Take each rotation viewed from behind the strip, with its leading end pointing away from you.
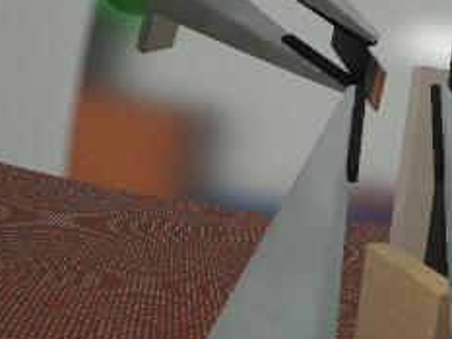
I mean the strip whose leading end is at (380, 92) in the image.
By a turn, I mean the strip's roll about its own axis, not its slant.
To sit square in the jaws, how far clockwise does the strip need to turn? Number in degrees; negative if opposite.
-12
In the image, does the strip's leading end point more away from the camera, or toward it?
Toward
